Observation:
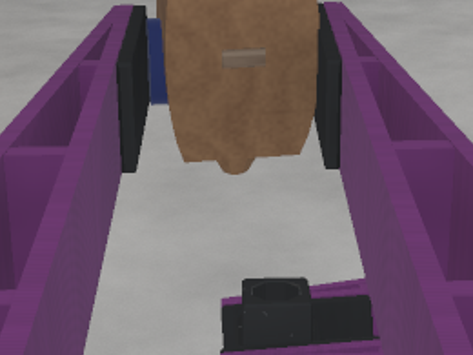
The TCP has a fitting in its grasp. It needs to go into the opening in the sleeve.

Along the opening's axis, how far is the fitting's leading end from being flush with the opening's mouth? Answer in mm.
23.5 mm
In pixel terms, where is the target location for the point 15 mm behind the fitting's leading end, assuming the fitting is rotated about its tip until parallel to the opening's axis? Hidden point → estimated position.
(233, 79)
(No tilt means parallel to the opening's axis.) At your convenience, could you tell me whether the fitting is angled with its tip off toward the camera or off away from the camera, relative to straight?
Away
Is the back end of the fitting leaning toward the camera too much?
Yes
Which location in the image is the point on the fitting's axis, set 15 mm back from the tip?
(234, 83)
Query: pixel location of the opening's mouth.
(276, 290)
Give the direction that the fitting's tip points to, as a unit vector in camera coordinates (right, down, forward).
[0.00, 0.95, 0.31]
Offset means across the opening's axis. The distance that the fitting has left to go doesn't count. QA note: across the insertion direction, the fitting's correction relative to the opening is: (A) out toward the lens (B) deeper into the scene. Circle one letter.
B
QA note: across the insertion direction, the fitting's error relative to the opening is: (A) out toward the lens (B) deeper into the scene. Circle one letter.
A
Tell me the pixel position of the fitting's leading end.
(235, 169)
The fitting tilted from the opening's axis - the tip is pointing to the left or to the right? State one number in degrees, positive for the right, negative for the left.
0
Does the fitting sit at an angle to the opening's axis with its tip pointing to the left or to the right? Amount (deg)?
0°
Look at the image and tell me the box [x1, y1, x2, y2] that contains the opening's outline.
[252, 280, 299, 299]
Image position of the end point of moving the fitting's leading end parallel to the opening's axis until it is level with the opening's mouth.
(237, 304)
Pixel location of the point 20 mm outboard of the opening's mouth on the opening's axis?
(274, 178)
